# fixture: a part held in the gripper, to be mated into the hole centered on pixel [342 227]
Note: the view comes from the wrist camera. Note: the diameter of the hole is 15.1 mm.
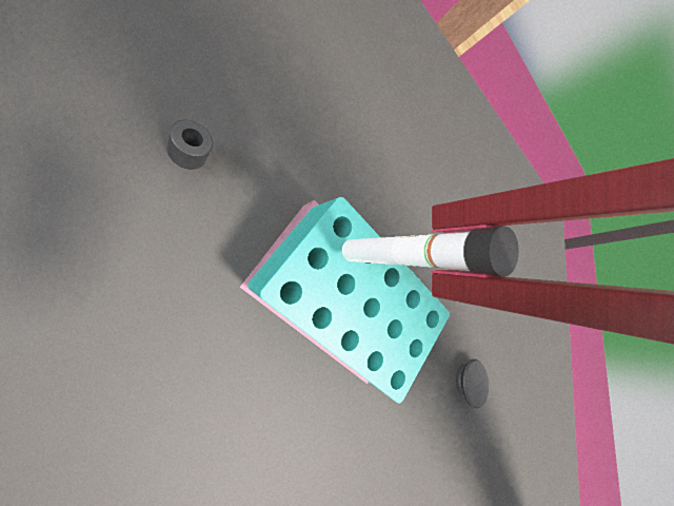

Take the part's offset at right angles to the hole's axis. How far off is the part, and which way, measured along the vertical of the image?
16.2 mm toward the bottom
